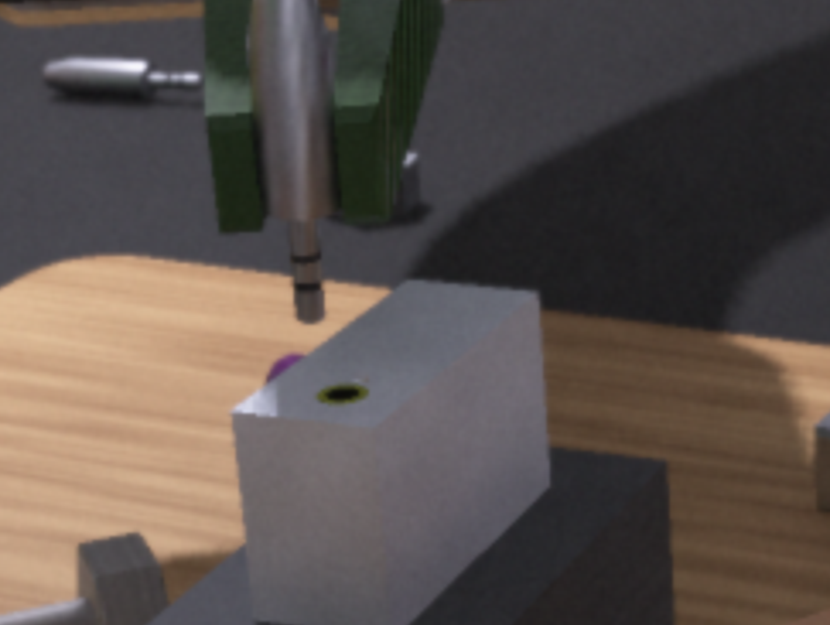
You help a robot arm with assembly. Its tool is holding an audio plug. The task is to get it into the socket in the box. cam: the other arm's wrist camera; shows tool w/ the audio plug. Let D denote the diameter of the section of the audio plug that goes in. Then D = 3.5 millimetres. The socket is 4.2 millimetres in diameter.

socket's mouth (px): (342, 394)
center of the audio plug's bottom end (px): (311, 320)
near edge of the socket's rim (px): (343, 400)
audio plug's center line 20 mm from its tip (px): (297, 157)
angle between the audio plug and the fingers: 89°
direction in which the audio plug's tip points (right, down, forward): [0.01, 0.93, 0.37]
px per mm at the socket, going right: 8.5
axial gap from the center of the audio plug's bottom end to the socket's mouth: 0.0103 m
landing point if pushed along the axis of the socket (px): (318, 401)
